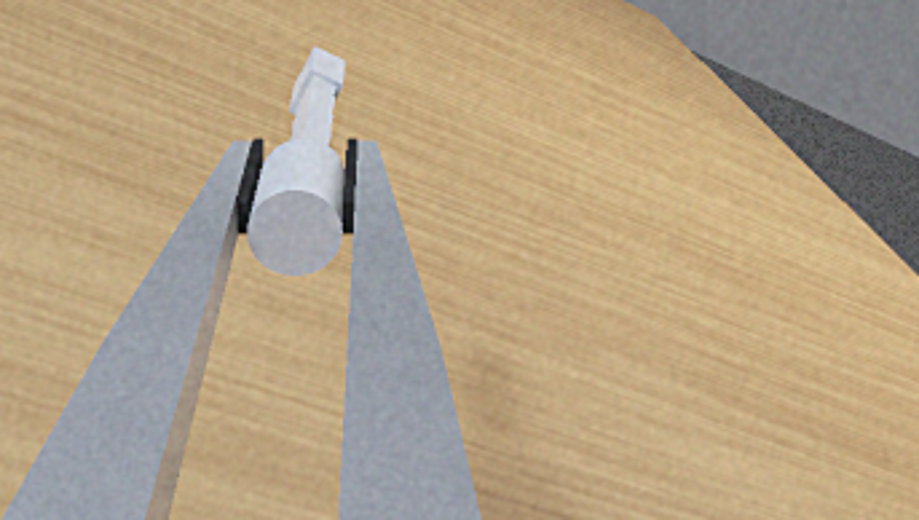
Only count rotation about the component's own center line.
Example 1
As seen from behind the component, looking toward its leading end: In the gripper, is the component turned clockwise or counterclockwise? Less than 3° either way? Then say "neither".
Clockwise
